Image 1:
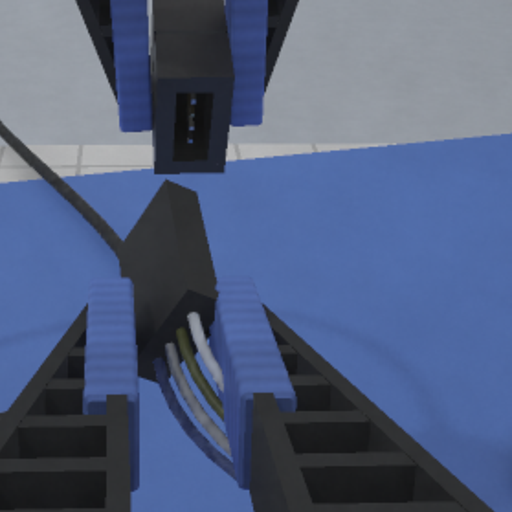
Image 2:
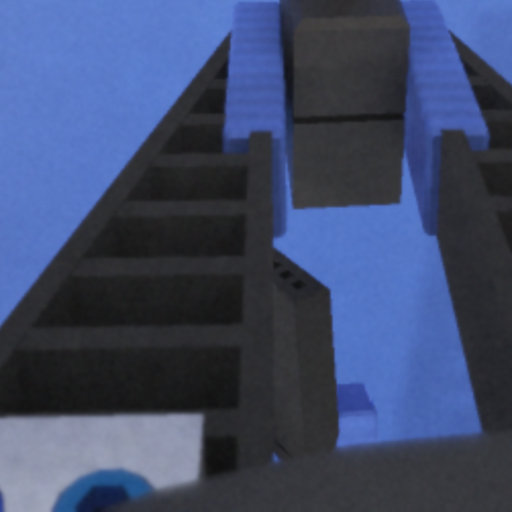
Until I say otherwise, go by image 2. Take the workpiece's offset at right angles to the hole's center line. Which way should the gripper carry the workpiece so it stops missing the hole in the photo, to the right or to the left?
It should carry it to the right.
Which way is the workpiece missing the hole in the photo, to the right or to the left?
It's missing it to the left.
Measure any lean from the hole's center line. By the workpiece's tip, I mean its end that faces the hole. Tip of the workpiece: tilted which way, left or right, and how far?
4° to the left
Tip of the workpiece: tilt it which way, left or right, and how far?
4° to the right
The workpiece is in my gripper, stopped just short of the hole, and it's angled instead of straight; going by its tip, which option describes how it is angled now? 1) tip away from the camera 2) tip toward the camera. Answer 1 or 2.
1
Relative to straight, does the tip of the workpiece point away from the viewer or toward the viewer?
away
